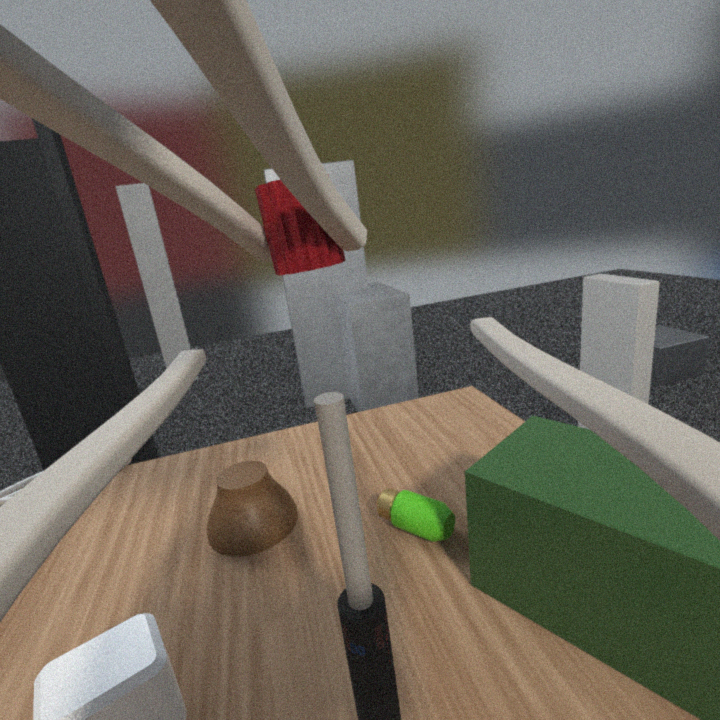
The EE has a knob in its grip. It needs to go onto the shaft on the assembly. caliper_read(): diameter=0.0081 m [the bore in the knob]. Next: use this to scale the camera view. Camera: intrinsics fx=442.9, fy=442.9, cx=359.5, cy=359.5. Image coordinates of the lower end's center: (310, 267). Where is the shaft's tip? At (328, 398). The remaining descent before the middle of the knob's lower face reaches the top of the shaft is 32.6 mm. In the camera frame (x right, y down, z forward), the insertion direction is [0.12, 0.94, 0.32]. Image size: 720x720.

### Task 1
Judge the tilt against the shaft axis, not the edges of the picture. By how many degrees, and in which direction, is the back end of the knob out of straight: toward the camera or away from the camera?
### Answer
2°, away from the camera
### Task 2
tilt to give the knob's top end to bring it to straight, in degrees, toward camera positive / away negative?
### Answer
+2°
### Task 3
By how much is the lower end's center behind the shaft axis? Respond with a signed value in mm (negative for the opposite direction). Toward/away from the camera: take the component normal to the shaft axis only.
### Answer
12
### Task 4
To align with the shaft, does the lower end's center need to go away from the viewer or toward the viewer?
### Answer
Toward
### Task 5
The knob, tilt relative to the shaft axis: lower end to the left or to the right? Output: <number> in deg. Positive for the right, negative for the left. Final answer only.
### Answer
4
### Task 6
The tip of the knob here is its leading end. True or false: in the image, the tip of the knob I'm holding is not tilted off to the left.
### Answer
True
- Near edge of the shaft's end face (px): (329, 404)
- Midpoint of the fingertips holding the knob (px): (314, 249)
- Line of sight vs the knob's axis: 86 deg
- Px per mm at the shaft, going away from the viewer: 1.5
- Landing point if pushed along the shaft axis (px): (328, 381)
